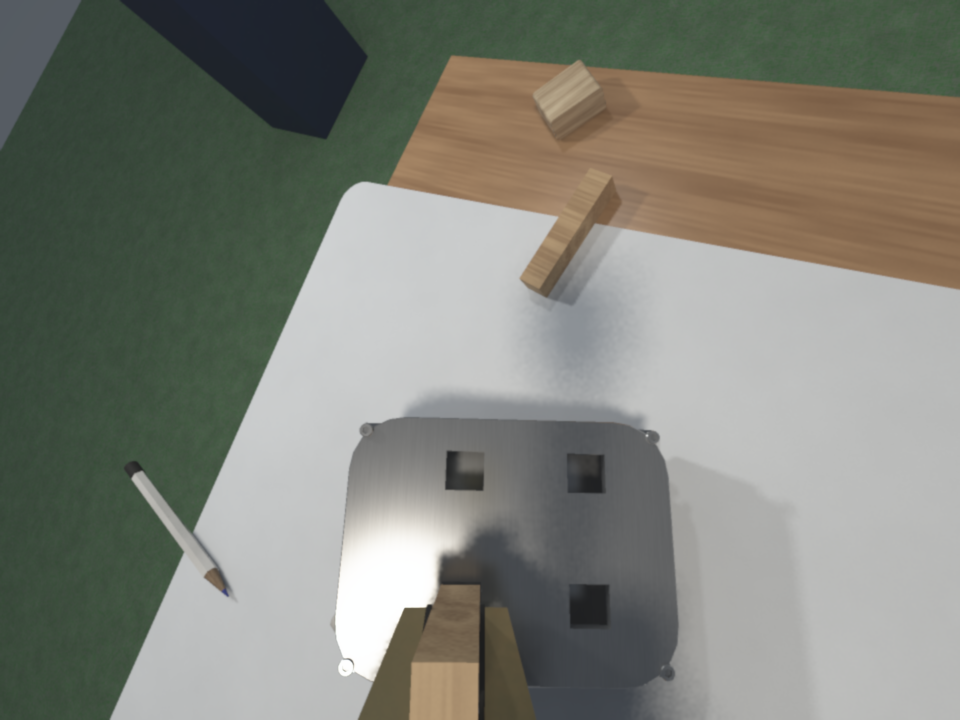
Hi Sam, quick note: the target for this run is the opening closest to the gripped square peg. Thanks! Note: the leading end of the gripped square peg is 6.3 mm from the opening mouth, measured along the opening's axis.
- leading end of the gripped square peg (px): (460, 606)
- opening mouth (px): (460, 603)
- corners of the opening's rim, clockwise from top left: (440, 581), (481, 582), (480, 627), (438, 626)
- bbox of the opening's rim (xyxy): [438, 581, 481, 627]
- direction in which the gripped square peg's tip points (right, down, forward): [-0.01, 0.23, 0.97]
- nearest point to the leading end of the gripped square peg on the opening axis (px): (459, 608)
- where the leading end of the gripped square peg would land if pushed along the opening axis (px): (460, 601)
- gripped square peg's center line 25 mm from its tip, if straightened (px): (457, 628)
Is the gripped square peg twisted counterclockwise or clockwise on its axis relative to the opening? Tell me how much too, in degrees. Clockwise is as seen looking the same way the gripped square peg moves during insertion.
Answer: 1° counterclockwise
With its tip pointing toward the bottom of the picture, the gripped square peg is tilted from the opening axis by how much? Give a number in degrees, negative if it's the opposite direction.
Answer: -1
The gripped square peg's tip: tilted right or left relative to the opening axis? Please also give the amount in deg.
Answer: 1° right
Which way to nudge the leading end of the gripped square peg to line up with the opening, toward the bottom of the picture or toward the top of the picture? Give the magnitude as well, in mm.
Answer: 0.7 mm down
